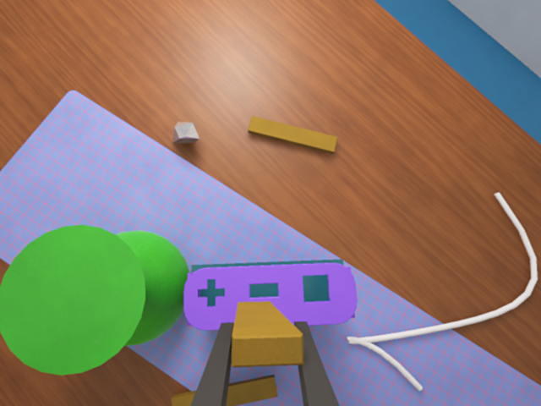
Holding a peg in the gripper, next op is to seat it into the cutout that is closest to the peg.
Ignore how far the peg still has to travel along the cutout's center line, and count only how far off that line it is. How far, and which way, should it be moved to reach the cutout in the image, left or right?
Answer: 7.0 mm right
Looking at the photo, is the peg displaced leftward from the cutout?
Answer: Yes
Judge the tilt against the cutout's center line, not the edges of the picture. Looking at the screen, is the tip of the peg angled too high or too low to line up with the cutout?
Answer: Too low
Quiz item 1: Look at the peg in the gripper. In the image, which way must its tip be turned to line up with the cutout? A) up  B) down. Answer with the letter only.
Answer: A
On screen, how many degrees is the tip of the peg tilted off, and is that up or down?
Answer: 2°, down
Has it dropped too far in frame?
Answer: Yes
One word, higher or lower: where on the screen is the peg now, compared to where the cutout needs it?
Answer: lower
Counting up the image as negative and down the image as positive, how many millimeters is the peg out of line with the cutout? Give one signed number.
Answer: +7.0 mm
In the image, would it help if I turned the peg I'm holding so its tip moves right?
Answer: Yes
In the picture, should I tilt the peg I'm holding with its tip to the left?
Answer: No
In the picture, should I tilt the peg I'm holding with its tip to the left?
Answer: No
